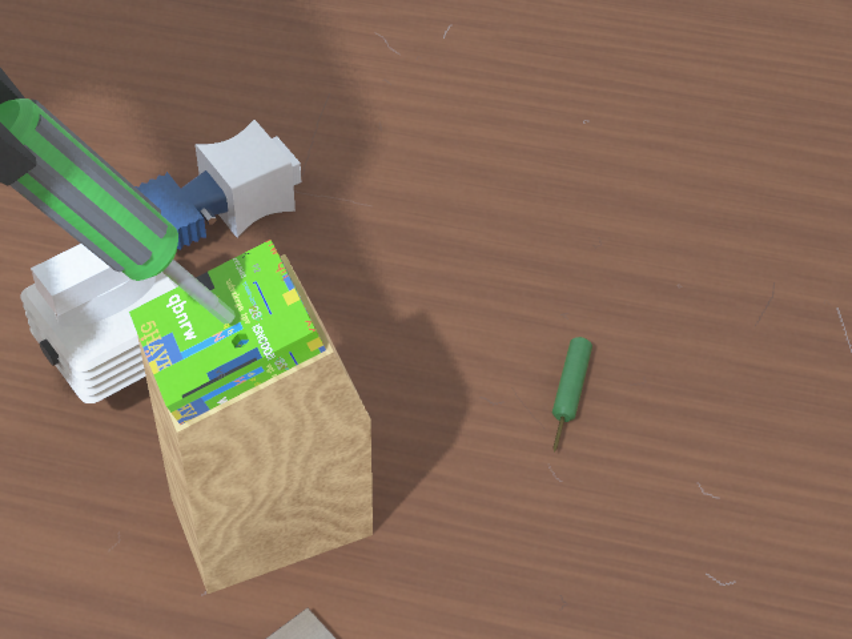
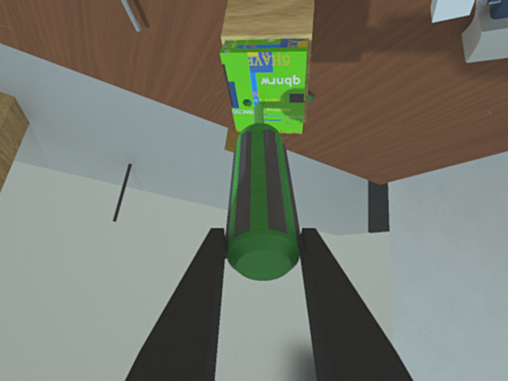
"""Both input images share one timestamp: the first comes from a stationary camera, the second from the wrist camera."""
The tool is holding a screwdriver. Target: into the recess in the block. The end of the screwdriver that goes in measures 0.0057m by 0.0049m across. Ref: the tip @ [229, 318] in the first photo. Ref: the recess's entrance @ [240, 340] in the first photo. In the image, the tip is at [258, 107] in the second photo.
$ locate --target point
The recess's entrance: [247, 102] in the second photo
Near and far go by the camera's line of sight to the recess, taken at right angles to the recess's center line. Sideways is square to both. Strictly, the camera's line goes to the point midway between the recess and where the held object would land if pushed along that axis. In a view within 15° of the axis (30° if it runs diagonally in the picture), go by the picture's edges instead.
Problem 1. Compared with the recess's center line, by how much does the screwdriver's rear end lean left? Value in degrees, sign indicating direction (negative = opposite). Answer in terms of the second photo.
-5
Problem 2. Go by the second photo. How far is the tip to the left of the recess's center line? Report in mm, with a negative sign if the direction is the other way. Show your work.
Tip at [258, 107], recess at [247, 102]
Gap along the axis ≈ 4.0 mm
Pushed straight in, it lands at [259, 103]
Its miss has a component of 12.0 px right
Scale that way ≈ 1.62 px/mm
Offset = 12.0 / 1.62 = 7.4 mm
So: -7.4
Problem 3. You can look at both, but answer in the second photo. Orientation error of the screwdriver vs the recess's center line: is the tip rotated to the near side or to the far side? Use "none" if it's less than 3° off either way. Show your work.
Tip at [258, 107]
50 mm back along its center line: [260, 152]
If it were straight, that would be at [244, 172]
The difference has a component of 19.0 px to the near side
At about 1.28 px/mm, that's 19.0 / 1.28 = 14.8 mm
Its rear end leans asin(14.8 / 50) = 17° that way, so its tip points to the far side
So: Far side
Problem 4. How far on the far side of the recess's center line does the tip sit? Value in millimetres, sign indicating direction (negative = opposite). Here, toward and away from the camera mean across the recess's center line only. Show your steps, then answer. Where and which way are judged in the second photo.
The second photo: tip at [258, 107], recess at [247, 102]
The first photo: tip at [229, 318], recess at [240, 340]
Let g be the gap along the axis, d the offset away from the second photo's camera, and s the offset to the right in the second photo
s ≈ 7.4 mm
In the second photo it looks 0.8 mm out along the axis: 0.64 g + 0.77 d - 0.02 s = 0.8
In the first photo it looks 8.4 mm out along the axis: 0.62 g - 0.31 d + 0.72 s = 8.4
Solving: g = 3.9 mm, d = -2.0 mm
So: -2.0
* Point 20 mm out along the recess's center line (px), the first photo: [220, 309]
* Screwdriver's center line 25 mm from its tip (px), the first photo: [184, 279]
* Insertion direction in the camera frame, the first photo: [0.23, 0.53, 0.81]
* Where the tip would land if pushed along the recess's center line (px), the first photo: [233, 324]
